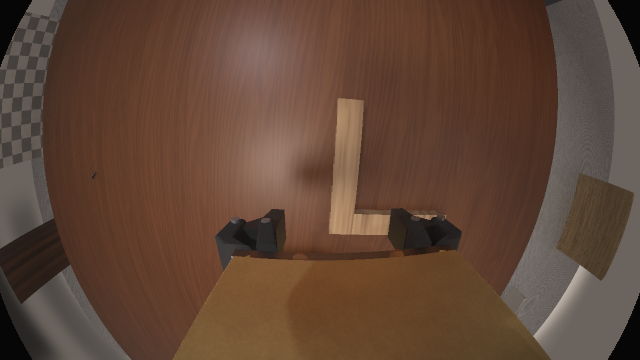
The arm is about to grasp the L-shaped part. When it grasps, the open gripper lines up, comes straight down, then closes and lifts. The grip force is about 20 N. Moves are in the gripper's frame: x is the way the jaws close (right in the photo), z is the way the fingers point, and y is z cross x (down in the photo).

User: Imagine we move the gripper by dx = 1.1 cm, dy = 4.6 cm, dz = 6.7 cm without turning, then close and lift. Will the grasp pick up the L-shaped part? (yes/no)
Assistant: no

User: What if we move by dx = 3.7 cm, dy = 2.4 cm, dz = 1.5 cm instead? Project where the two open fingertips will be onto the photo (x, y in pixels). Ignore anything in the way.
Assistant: [346, 246] and [426, 241]

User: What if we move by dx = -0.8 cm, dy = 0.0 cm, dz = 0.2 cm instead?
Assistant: [272, 223] and [376, 222]
